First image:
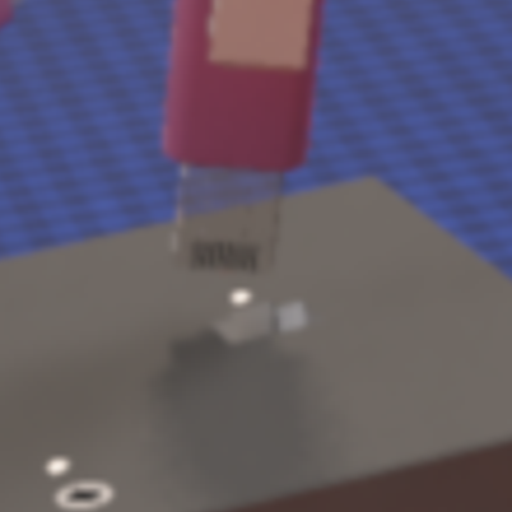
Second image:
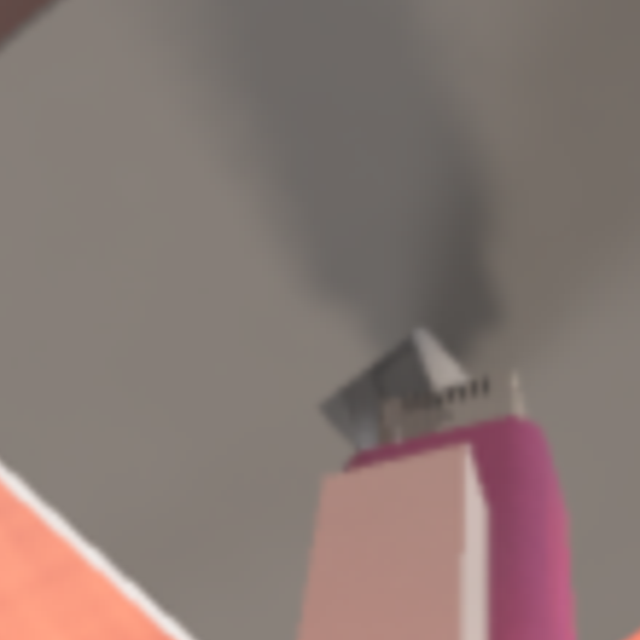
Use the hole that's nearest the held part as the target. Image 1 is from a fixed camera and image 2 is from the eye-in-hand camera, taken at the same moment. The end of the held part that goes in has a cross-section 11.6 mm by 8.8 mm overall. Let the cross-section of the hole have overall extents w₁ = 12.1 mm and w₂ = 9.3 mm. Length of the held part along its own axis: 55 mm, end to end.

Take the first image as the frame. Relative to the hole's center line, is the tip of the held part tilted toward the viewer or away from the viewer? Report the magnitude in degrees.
9 degrees away
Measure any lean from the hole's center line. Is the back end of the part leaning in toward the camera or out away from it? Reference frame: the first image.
toward
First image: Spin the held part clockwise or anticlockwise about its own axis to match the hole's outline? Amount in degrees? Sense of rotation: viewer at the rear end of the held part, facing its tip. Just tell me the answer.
22 degrees anticlockwise
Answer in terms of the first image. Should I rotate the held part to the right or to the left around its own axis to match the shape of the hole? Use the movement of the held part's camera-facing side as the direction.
right
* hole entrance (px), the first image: (267, 322)
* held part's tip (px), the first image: (223, 258)
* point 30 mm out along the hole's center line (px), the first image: (245, 84)
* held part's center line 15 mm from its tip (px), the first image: (234, 146)
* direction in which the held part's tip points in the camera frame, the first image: [-0.07, 0.84, 0.54]
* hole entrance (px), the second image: (392, 393)
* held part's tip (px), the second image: (457, 418)
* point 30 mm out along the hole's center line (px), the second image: (458, 572)
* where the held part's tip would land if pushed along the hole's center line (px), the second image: (437, 370)
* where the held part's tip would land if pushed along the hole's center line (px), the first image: (230, 328)
